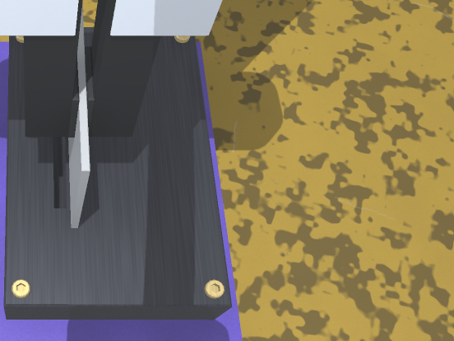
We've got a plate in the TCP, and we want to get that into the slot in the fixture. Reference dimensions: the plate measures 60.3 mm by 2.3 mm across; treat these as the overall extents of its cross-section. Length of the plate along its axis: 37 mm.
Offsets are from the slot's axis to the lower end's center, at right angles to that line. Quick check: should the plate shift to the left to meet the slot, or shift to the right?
It should shift to the left.
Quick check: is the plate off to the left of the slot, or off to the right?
It's off to the right.
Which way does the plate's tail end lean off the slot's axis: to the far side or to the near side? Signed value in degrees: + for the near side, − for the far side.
0.0
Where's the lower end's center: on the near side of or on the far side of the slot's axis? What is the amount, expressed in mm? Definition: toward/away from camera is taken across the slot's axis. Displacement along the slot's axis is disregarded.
7.9 mm to the near side
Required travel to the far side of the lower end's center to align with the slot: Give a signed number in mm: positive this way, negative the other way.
+7.9
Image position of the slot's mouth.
[58, 130]
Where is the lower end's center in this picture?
[71, 150]
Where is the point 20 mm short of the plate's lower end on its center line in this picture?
[76, 114]
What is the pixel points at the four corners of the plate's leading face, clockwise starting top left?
[66, 82], [72, 82], [77, 227], [70, 227]
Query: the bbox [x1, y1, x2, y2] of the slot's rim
[51, 61, 66, 208]
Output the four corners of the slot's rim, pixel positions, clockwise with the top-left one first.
[51, 61], [63, 61], [66, 208], [54, 208]
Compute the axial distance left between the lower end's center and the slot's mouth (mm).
0.2
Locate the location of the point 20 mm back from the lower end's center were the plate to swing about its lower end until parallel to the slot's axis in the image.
[76, 114]
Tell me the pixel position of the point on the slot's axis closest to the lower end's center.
[58, 130]
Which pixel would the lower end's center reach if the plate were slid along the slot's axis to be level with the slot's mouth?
[71, 150]
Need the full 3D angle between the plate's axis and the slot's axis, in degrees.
0.0
